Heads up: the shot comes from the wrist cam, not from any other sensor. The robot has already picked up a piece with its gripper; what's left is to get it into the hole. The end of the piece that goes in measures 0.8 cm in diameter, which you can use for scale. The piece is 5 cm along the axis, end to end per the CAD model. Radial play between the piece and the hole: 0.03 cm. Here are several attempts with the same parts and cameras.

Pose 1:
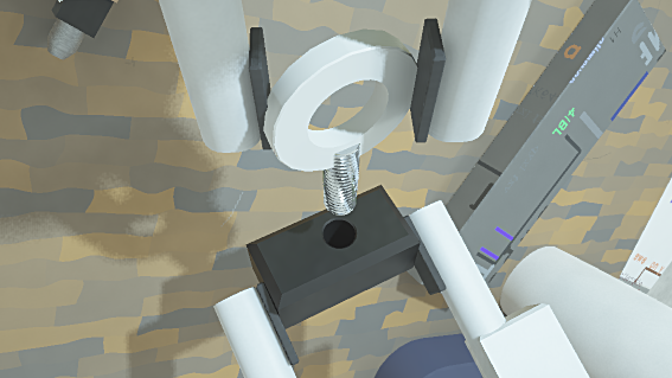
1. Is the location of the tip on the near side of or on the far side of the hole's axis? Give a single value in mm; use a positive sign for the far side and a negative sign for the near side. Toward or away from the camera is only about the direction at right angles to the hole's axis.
0
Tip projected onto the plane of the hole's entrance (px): [339, 232]
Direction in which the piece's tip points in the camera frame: [0.04, 0.52, 0.85]
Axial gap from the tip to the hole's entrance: 16 mm

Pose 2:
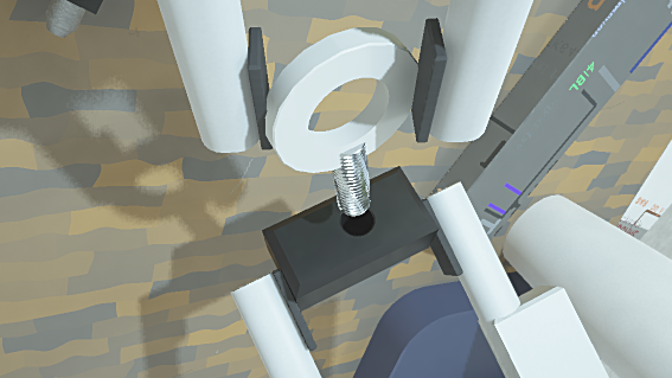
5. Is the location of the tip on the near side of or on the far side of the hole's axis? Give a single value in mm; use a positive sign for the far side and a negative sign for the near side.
-1
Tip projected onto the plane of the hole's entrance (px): [351, 220]
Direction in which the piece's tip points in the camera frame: [0.13, 0.53, 0.84]
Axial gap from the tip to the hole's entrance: 12 mm

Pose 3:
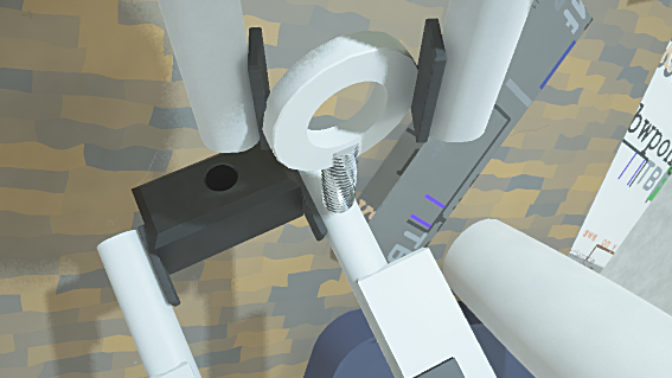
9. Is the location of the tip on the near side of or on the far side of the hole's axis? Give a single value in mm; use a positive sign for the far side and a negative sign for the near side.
-18
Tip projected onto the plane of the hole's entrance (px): [337, 218]
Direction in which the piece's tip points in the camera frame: [0.03, 0.50, 0.86]
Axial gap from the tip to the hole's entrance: 9 mm

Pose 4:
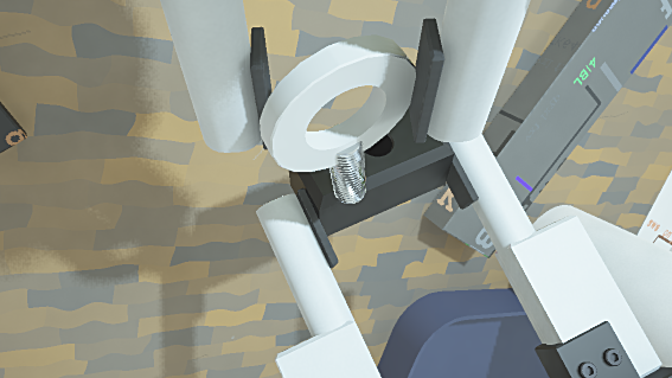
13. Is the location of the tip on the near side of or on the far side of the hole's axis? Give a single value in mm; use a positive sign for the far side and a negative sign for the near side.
-22
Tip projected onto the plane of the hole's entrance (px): [349, 209]
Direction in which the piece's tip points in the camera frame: [0.13, 0.42, 0.90]
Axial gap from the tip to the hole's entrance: 9 mm

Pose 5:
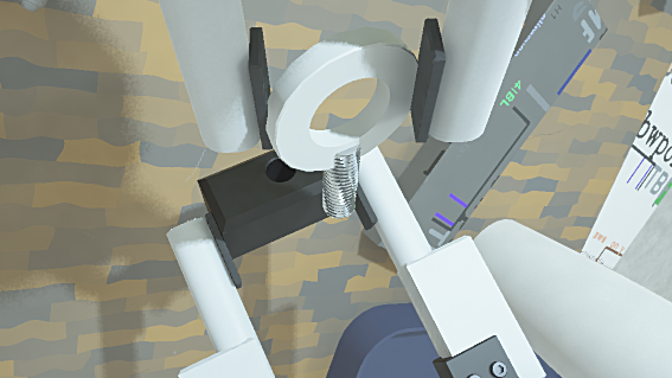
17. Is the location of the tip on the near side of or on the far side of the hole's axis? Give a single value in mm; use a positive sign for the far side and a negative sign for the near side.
-26
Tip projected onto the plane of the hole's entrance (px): [337, 244]
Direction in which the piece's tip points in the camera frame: [0.02, 0.55, 0.83]
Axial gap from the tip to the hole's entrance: 20 mm

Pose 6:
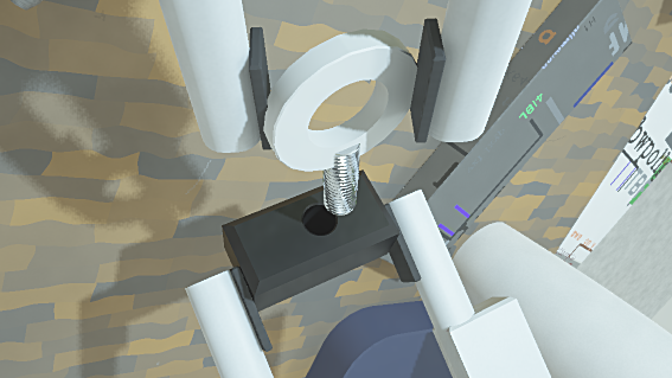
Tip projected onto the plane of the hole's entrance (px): [334, 219]
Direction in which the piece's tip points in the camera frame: [0.04, 0.52, 0.85]
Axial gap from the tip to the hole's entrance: 11 mm

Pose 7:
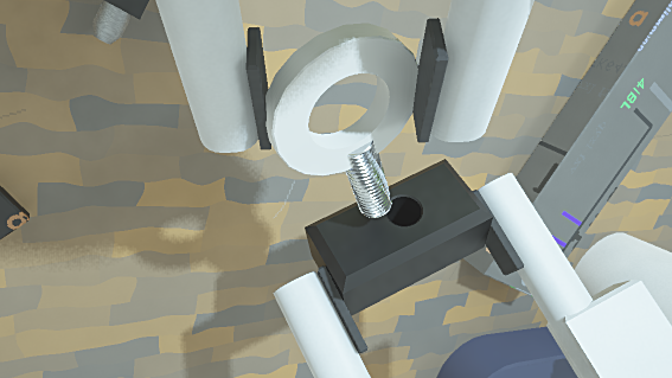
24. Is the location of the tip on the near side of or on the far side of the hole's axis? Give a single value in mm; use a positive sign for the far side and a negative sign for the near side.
-2
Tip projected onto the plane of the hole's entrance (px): [376, 217]
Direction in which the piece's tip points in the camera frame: [0.27, 0.55, 0.79]
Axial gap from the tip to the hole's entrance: 6 mm

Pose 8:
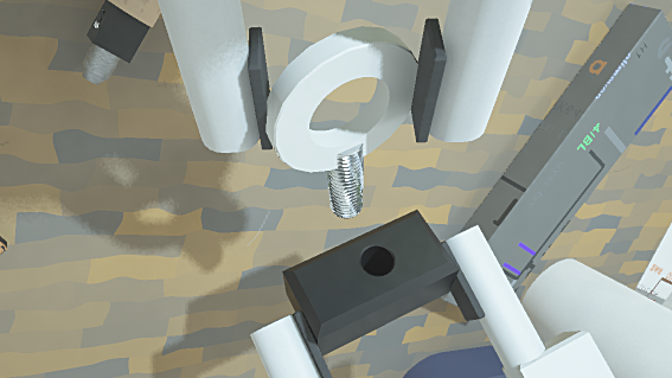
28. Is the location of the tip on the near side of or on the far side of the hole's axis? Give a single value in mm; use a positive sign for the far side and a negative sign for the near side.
+5
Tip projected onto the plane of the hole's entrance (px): [344, 240]
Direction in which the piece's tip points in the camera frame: [0.07, 0.55, 0.83]
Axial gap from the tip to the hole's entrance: 18 mm
